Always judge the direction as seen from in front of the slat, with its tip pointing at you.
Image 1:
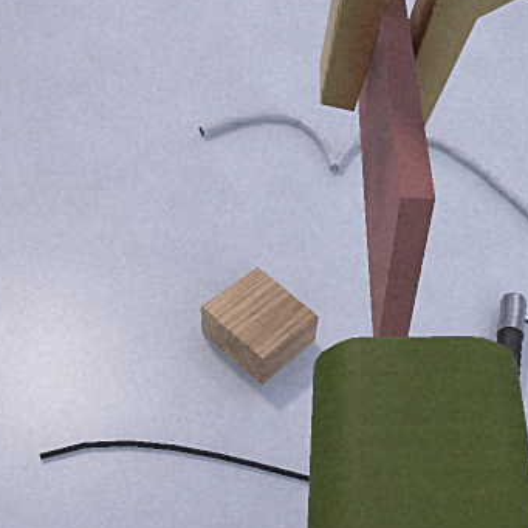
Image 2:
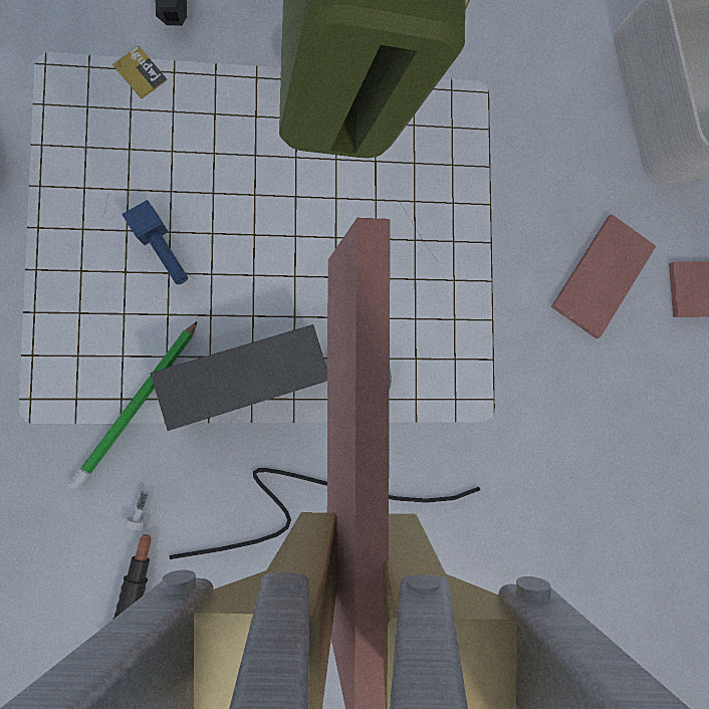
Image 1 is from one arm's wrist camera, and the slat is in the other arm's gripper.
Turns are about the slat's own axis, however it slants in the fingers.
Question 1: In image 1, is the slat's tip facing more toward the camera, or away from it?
toward

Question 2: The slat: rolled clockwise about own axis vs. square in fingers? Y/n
no
